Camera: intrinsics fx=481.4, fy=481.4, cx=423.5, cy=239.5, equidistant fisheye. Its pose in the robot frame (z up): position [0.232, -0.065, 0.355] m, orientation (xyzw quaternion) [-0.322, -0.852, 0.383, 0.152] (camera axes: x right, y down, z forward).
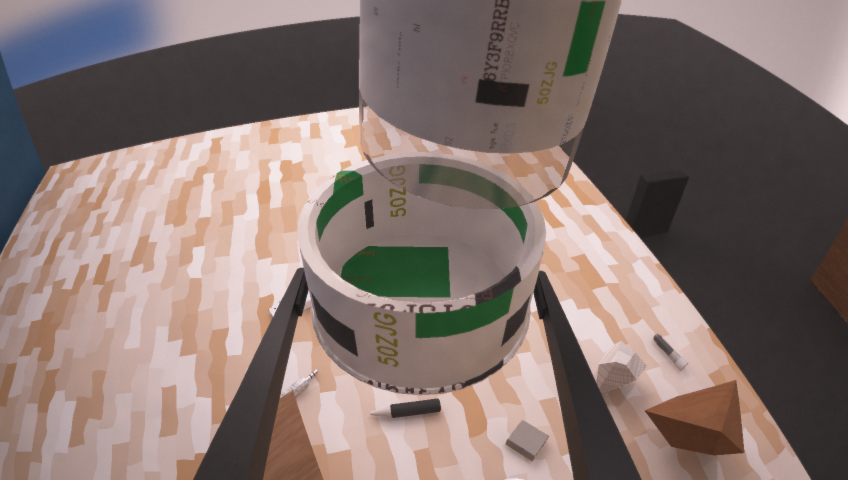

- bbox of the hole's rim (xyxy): [314, 159, 529, 296]
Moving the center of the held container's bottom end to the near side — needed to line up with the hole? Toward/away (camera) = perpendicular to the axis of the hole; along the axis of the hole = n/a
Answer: yes
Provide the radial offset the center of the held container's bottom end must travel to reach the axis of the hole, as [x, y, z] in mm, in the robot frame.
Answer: [16.2, -1.3, 0.0]
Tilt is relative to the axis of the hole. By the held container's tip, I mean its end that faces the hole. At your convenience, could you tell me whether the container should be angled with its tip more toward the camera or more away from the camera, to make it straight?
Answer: Toward
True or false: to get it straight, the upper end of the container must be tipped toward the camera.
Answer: False
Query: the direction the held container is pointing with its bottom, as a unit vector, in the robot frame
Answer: [0.00, -0.10, -0.99]
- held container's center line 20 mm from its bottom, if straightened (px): (470, 80)
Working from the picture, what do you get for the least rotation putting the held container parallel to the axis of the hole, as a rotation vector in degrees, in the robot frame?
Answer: [6, 0, 0]
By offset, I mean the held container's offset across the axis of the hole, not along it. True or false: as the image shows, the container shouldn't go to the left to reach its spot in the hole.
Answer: False
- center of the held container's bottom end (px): (466, 142)
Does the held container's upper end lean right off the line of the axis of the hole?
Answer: yes
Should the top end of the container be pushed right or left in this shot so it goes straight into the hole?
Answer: Left.
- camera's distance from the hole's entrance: 14.7 cm
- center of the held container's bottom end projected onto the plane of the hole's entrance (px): (462, 198)
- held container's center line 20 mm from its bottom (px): (475, 83)
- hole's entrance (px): (421, 216)
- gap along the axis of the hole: 20.7 mm
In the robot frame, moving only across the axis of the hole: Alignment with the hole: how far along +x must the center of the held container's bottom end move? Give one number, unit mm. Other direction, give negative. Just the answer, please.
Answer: 16.2
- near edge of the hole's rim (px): (414, 297)
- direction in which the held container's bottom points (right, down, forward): [-0.08, 0.69, 0.72]
